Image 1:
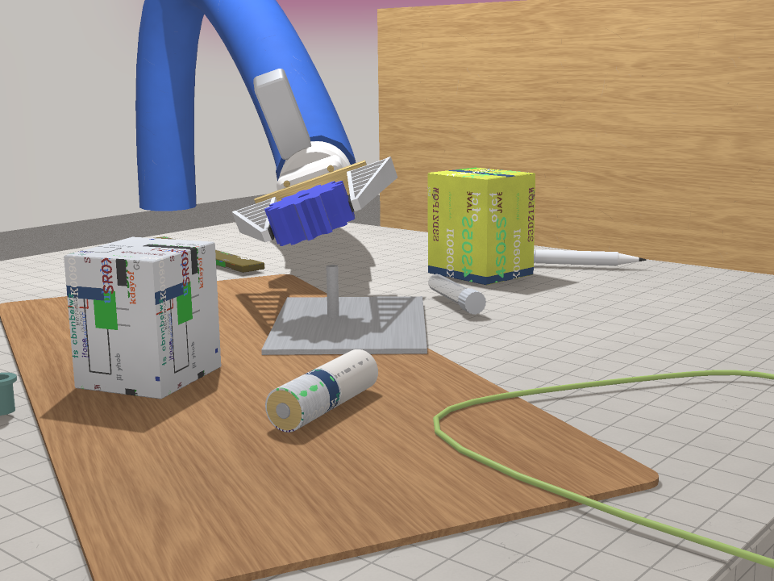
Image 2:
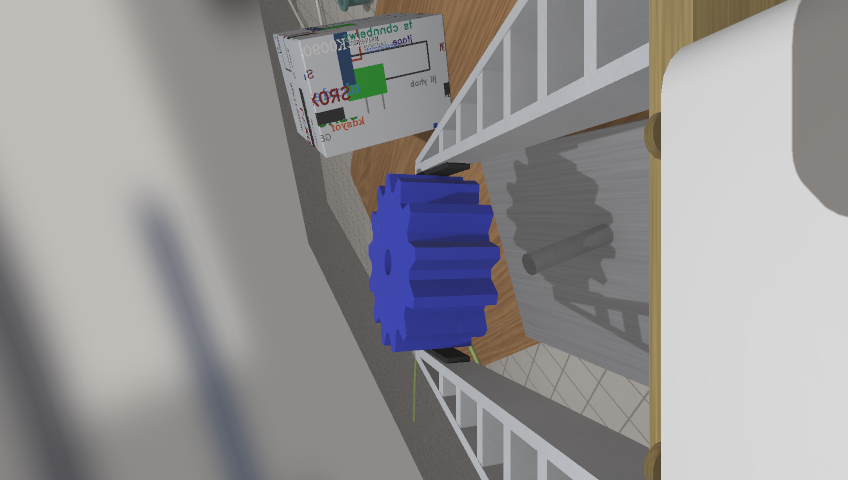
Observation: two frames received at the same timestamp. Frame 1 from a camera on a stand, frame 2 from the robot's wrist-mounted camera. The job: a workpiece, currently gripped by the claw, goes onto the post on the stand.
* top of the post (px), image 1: x=332, y=265
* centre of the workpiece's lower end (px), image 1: x=316, y=230
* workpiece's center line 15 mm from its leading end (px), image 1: x=308, y=208
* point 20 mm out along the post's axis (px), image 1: x=331, y=235
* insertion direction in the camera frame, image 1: [0.01, 0.98, 0.22]
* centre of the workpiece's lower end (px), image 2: x=460, y=261
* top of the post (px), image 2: x=528, y=264
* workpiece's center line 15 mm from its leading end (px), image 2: x=415, y=261
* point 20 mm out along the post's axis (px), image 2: x=477, y=285
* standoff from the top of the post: 23.2 mm
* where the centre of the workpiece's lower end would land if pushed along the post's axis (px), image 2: x=521, y=238
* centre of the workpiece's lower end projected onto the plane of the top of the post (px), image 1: x=317, y=266

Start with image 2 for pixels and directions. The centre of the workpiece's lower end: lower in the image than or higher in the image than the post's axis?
higher

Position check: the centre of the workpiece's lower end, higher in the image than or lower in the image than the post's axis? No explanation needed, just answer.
higher

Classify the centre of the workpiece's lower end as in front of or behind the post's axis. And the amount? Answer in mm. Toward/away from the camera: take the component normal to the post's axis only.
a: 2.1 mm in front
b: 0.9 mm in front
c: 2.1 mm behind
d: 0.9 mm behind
a

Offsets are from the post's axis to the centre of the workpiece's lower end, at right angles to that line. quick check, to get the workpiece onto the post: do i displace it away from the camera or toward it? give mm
away from the camera, 2.1 mm

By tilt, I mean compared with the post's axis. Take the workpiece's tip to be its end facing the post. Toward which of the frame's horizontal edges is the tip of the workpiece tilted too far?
Toward the bottom edge

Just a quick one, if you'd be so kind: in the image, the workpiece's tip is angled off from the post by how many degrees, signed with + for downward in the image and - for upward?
+18°

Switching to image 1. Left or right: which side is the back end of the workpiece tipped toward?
Left

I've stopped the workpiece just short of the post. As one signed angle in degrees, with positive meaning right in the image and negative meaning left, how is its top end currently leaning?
-18°
